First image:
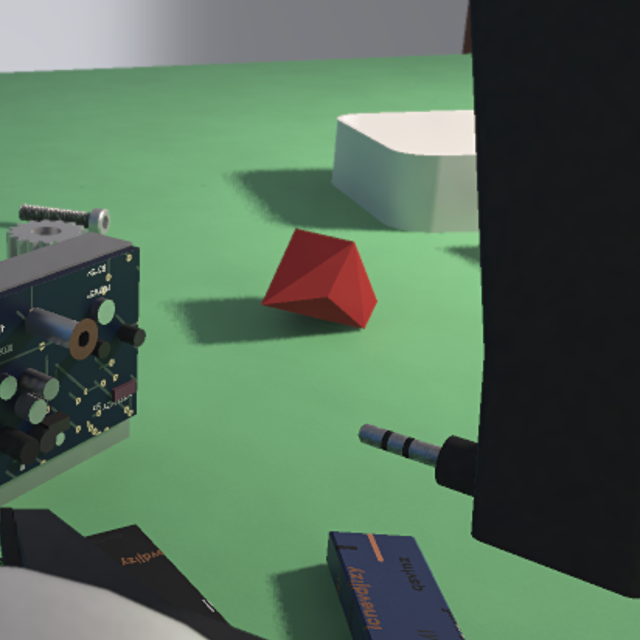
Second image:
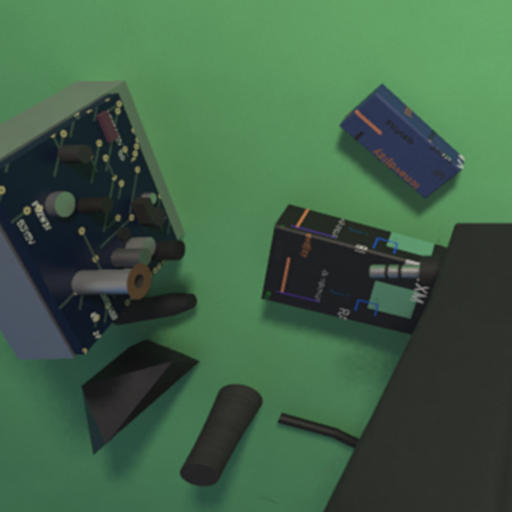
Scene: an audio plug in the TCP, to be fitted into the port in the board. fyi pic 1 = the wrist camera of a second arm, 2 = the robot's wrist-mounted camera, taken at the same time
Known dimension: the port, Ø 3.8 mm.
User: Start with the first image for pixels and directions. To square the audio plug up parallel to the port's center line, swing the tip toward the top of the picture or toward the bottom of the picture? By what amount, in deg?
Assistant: Up, 2°
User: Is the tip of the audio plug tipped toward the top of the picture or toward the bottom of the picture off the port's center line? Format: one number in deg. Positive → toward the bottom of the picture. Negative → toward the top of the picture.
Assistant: 2
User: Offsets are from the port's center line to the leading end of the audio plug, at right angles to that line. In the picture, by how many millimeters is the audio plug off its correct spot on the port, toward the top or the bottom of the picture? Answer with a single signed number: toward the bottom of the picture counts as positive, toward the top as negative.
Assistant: -1.7 mm
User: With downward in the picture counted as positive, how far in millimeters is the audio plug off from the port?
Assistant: -1.7 mm
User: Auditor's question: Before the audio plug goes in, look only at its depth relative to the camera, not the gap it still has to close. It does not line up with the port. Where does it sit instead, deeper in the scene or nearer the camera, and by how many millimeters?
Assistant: Deeper in the scene, 1.4 mm
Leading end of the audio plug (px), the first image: (361, 432)
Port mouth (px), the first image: (83, 339)
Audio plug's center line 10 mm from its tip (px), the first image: (421, 451)
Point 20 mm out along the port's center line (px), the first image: (157, 366)
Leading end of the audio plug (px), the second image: (370, 271)
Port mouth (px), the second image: (139, 281)
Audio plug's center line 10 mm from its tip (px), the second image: (407, 271)
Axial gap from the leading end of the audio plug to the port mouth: 61.5 mm
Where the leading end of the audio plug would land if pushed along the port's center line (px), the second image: (134, 276)
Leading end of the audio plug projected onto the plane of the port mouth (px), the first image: (90, 333)
